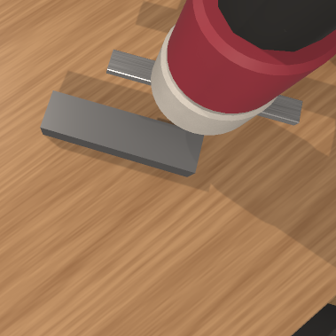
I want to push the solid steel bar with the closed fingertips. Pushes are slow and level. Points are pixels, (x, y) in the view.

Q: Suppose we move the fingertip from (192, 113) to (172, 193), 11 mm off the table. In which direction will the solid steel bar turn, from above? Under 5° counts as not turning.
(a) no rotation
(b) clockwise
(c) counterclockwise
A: b
